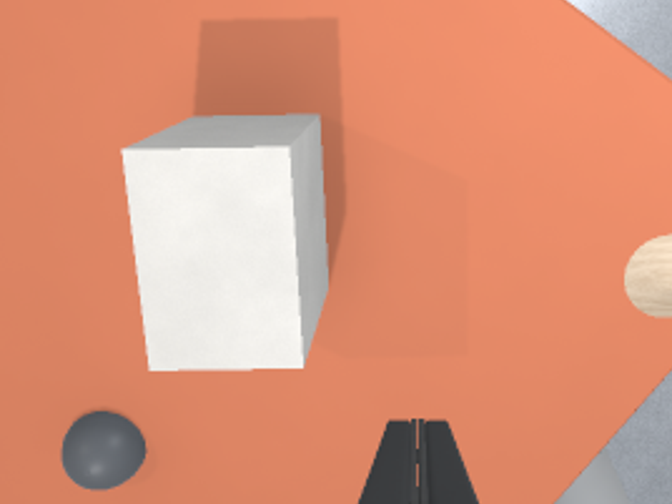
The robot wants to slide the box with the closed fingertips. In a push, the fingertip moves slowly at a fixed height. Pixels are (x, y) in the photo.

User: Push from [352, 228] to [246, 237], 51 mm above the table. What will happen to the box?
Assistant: It slides along with almost no turn.
